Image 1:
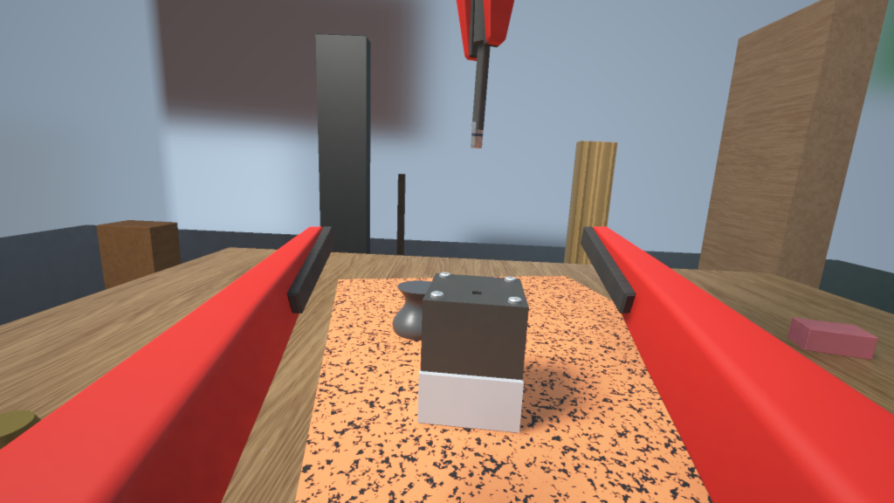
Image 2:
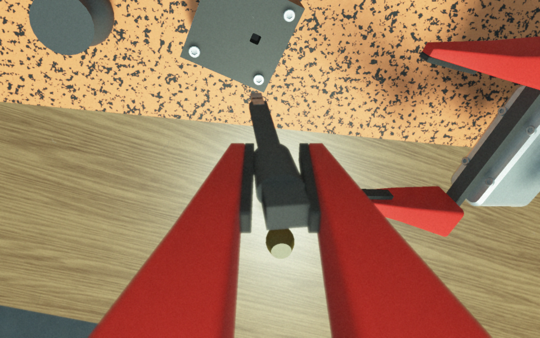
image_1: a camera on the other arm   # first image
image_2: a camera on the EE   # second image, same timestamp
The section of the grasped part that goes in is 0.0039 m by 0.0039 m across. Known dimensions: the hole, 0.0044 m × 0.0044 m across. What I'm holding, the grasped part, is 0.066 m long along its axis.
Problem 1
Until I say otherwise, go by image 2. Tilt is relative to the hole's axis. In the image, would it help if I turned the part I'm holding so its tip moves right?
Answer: Yes
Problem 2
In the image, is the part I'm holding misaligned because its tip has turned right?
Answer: No
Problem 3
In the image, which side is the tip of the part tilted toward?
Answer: Left
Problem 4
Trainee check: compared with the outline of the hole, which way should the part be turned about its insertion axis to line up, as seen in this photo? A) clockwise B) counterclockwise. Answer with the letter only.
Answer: A
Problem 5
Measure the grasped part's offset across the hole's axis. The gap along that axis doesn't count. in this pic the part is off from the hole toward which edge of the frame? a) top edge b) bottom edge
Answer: b
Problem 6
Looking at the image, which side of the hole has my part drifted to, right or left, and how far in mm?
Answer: Left, 2 mm
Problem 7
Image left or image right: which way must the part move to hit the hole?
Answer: Image right
